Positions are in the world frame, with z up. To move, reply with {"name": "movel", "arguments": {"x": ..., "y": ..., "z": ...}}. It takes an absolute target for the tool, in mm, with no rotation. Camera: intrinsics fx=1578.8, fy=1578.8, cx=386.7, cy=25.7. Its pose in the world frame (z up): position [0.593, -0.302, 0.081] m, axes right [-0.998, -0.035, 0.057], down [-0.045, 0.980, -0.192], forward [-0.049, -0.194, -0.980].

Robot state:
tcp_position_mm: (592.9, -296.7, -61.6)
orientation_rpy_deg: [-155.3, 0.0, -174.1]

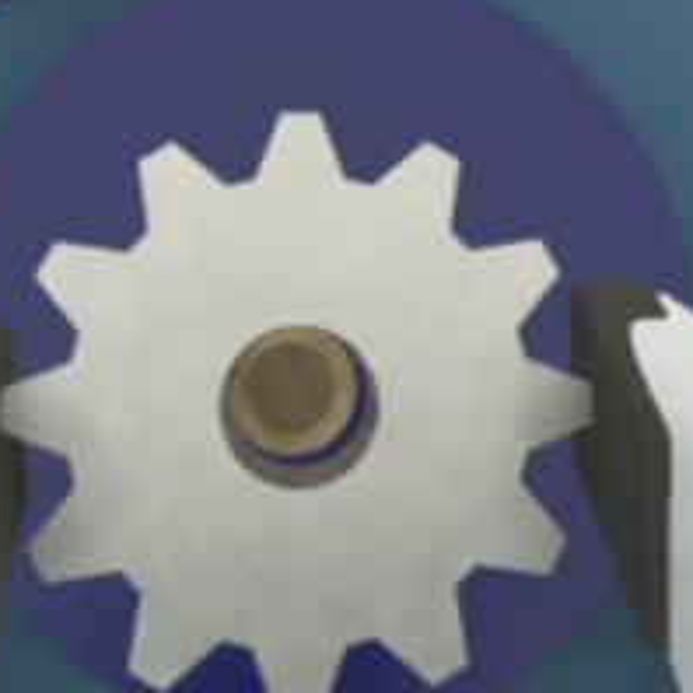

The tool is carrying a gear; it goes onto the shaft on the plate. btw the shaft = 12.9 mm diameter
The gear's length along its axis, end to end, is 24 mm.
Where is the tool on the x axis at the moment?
592.9 mm
